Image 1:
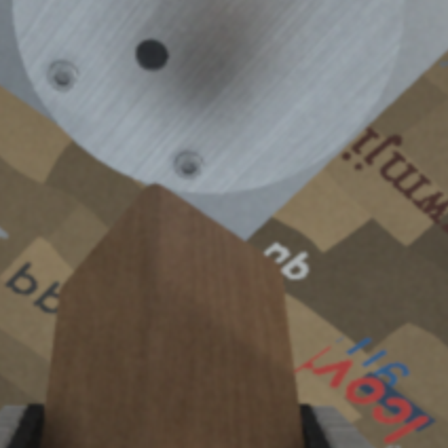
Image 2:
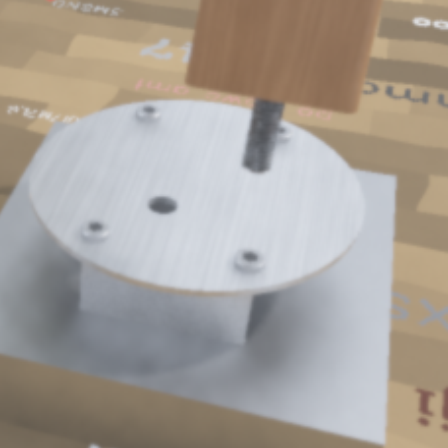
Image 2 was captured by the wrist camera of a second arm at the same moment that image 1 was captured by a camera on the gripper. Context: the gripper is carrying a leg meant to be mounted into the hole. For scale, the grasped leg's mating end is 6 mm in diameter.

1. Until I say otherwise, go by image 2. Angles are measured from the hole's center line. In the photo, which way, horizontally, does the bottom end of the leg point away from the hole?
Left
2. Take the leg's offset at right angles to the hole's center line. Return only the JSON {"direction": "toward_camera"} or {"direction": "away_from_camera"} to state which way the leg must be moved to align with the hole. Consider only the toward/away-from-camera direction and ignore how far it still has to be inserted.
{"direction": "away_from_camera"}
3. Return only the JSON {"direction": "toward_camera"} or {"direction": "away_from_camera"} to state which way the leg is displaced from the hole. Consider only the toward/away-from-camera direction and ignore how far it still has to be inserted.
{"direction": "toward_camera"}
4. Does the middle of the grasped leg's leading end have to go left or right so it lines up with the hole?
Left
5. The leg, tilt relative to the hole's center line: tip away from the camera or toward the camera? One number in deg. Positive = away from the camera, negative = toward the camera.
-6
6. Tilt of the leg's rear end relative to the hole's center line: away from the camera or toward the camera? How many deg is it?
6° away
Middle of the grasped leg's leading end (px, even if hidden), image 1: (169, 224)
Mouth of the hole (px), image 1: (151, 55)
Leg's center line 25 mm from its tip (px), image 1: (169, 297)
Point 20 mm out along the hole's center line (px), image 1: (140, 97)
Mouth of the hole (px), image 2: (162, 205)
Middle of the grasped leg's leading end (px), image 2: (255, 167)
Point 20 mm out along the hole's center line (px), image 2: (170, 131)
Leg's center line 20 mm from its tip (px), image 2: (275, 72)
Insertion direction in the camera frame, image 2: [0.02, 0.79, 0.62]
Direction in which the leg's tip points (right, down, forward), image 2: [-0.05, 0.84, 0.53]
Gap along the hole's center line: 25 mm
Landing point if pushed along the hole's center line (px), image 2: (238, 265)
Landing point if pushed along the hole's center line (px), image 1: (179, 161)
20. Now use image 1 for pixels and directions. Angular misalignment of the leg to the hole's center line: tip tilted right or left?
Left
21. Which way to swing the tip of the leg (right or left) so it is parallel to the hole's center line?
Right
